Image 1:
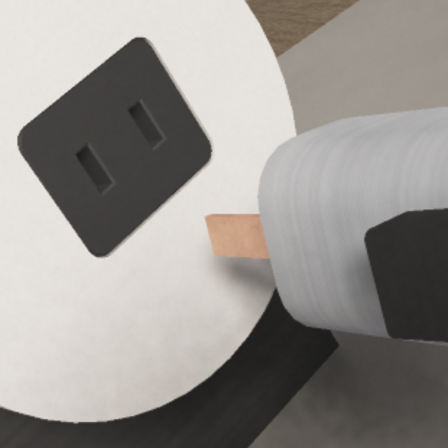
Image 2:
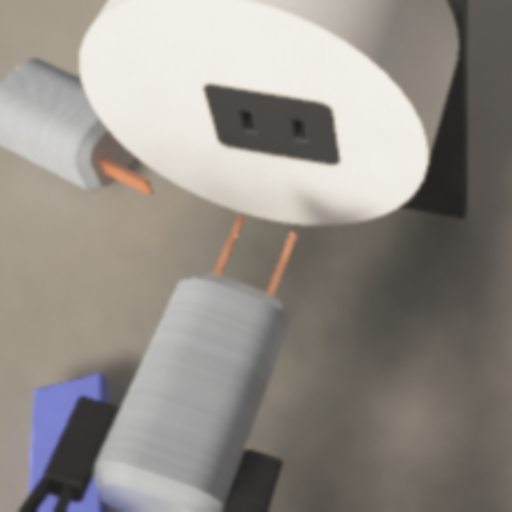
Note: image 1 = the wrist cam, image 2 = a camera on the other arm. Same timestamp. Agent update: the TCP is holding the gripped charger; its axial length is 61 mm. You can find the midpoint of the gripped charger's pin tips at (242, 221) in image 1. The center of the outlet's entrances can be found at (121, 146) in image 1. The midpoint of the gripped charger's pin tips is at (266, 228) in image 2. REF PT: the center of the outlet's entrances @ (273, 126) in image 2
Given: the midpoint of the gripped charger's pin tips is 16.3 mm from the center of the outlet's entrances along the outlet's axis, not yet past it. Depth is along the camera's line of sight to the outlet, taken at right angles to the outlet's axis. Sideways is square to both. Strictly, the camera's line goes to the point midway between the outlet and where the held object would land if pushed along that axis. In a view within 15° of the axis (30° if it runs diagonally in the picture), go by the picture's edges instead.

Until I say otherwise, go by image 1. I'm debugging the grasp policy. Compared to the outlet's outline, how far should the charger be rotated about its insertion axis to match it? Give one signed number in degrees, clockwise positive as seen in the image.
-19°

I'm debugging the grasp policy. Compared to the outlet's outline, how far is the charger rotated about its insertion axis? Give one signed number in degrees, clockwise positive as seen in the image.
19°

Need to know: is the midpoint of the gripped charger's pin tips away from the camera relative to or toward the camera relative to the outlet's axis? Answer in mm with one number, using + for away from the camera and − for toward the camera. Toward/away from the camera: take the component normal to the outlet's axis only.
10.3

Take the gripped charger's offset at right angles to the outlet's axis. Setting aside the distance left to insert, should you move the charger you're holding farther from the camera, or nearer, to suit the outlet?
Nearer

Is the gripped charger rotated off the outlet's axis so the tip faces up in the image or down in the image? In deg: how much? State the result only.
Up, 3°

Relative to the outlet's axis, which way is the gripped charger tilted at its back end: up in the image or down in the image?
Down
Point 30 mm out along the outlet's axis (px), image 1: (232, 123)
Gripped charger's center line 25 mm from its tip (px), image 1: (356, 222)
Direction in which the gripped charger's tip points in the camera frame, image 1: [-0.53, -0.08, 0.85]
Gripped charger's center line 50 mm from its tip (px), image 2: (175, 448)
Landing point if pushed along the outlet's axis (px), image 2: (289, 171)
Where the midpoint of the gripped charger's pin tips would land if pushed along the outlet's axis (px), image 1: (183, 225)

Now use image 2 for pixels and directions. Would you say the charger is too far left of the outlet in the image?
No

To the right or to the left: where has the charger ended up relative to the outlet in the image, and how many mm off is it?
To the right, 7.7 mm
